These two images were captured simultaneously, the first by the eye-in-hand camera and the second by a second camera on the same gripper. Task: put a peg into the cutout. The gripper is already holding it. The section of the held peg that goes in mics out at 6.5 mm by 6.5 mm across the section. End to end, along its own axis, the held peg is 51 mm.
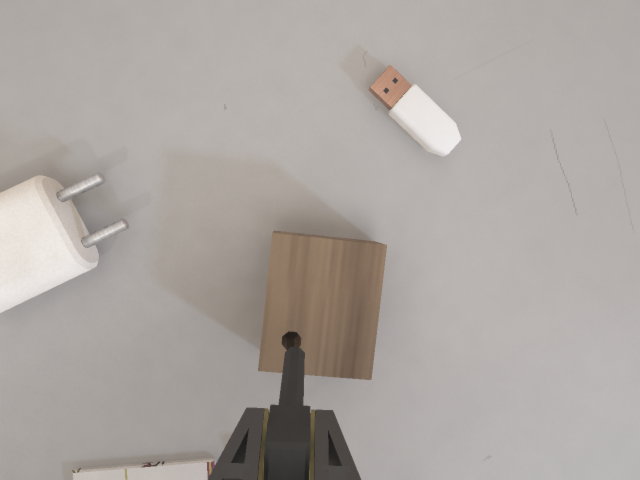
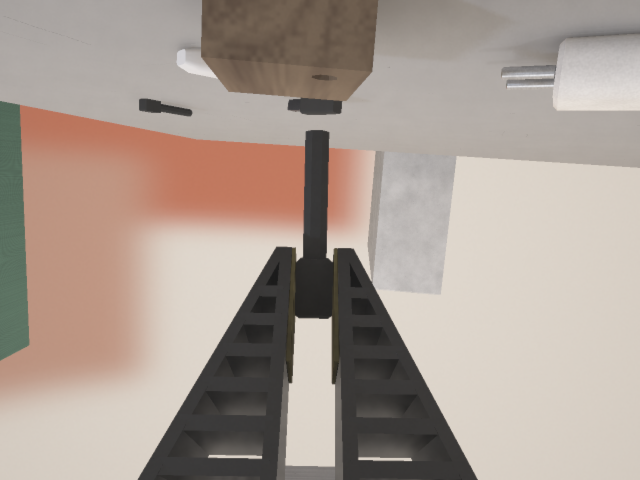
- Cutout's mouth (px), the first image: (291, 341)

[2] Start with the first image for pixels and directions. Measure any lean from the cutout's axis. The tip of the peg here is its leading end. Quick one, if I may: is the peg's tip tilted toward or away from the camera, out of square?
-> Toward

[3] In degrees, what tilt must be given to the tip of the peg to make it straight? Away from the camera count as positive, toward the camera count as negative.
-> +8.6°
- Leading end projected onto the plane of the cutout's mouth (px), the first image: (294, 343)

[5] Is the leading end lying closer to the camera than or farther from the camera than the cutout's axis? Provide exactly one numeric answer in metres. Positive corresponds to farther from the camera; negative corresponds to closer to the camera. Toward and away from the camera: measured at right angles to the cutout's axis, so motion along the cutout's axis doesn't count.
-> 0.001

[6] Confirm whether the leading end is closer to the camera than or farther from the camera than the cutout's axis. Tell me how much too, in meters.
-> Farther, 0.001 m
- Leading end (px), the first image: (294, 356)
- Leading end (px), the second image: (317, 132)
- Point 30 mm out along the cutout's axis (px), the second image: (317, 188)
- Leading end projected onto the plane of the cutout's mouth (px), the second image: (321, 76)
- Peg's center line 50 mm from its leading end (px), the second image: (313, 313)
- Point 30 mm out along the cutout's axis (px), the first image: (292, 370)
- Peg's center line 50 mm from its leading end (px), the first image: (286, 463)
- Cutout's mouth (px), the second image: (324, 77)

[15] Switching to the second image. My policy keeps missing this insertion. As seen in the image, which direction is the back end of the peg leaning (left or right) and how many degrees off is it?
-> Right, 2.5 degrees

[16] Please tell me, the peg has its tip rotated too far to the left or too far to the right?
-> Too far to the left.

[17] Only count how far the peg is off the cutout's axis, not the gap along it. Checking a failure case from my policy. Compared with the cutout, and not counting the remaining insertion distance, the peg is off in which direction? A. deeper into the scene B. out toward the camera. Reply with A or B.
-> B

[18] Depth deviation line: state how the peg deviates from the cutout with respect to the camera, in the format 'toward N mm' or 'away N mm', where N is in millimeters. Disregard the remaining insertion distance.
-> toward 1 mm
